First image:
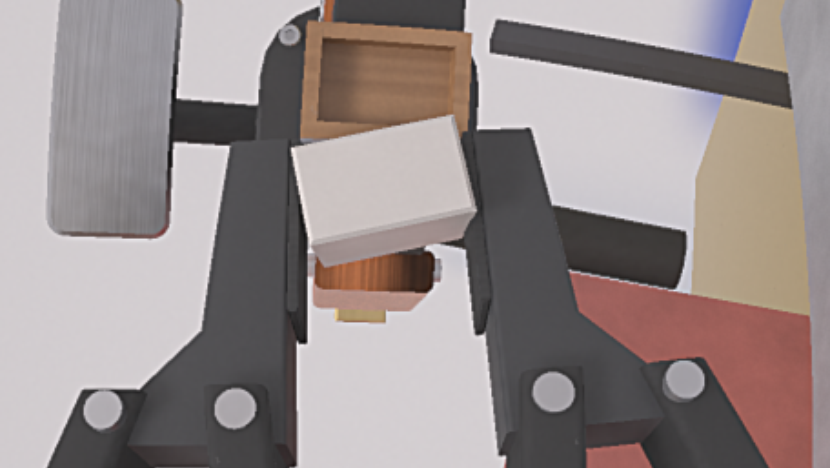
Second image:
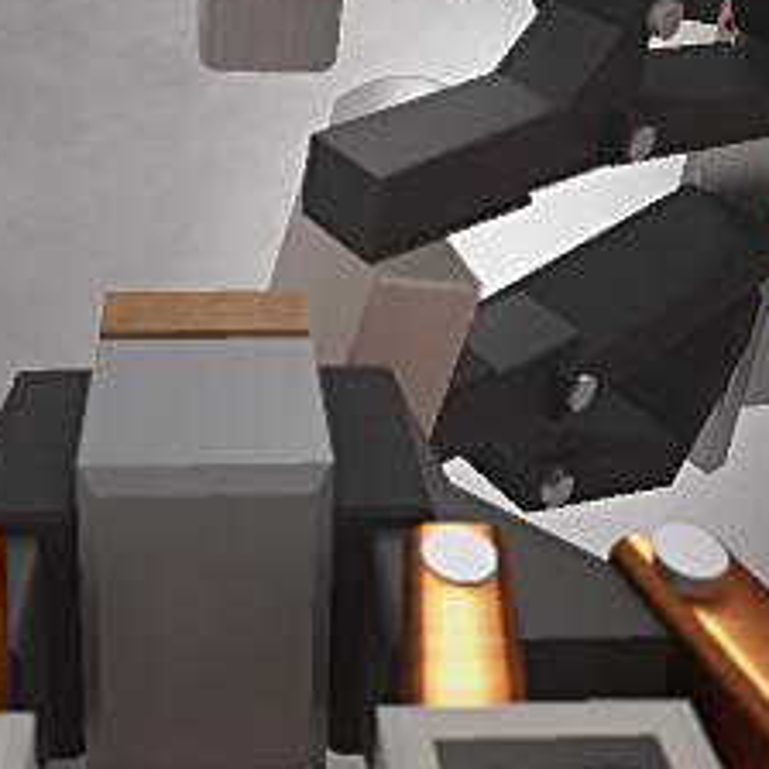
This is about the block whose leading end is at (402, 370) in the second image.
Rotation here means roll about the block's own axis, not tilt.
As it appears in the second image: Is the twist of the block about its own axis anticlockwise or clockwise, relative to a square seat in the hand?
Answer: Clockwise
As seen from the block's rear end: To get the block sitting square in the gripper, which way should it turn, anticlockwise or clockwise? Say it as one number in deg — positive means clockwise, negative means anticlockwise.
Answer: +9
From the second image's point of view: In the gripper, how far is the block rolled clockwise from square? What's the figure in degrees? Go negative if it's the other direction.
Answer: +9
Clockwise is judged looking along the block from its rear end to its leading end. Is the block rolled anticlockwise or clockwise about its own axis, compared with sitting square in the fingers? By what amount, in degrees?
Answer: 9° anticlockwise
